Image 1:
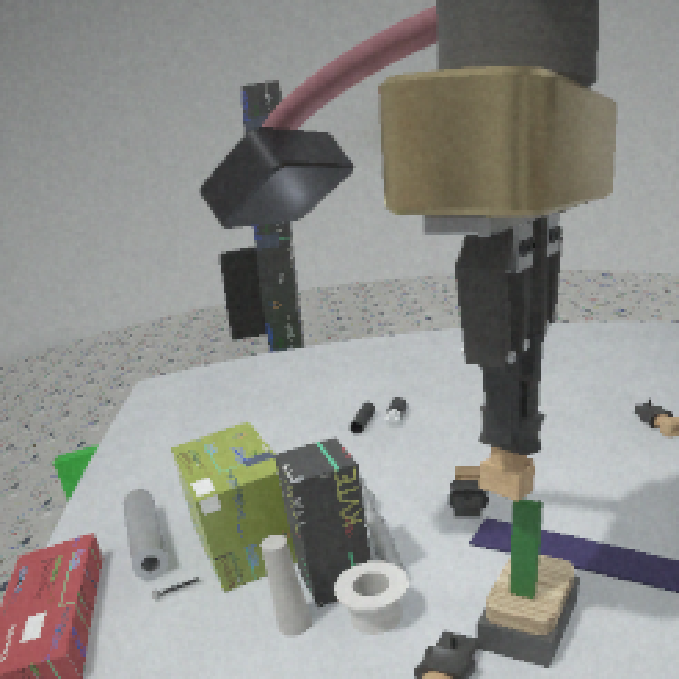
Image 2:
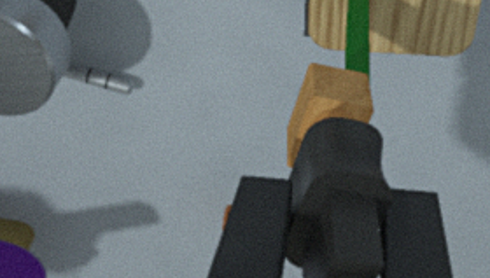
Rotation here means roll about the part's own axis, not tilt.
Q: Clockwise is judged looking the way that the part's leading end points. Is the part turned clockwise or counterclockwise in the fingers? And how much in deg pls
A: clockwise, 14.3°
